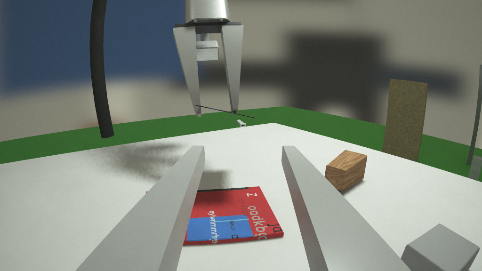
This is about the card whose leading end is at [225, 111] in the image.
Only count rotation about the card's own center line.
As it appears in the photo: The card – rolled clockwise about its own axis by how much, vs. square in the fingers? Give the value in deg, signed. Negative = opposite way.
+16
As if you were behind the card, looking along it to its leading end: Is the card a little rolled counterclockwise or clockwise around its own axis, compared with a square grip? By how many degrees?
Counterclockwise, 16°
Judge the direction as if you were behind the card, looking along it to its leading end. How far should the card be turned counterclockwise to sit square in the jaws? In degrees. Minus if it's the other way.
-16
